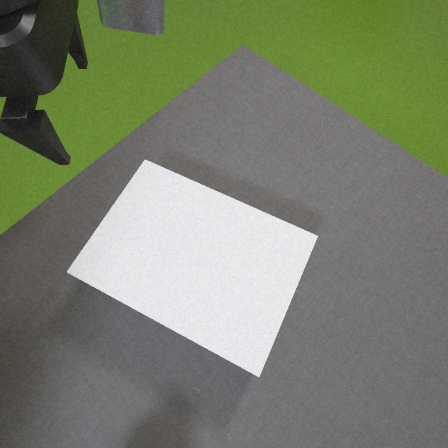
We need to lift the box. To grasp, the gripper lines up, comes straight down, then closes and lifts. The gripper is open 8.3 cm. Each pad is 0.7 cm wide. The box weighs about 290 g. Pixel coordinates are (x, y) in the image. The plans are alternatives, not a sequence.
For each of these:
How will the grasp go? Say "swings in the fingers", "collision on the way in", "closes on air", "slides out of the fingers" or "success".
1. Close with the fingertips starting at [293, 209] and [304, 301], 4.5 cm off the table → slides out of the fingers
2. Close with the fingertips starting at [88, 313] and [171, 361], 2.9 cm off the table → closes on air
